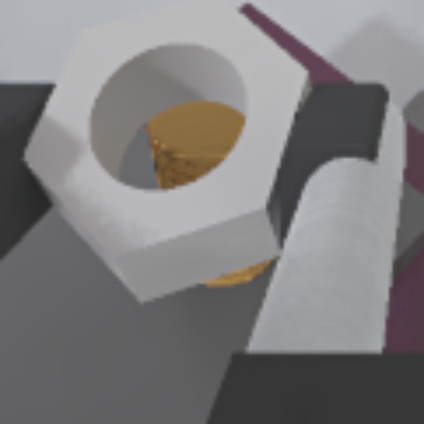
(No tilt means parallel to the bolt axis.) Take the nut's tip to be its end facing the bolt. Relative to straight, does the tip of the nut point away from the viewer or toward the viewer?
away

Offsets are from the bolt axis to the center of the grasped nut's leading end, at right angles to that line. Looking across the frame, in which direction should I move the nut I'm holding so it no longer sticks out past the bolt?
To the right.

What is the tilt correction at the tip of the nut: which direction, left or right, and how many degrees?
Left, 5°

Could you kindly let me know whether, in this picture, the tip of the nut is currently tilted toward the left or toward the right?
The tip is tilted toward the right.

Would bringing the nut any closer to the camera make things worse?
Yes

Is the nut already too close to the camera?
Yes

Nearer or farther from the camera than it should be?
nearer
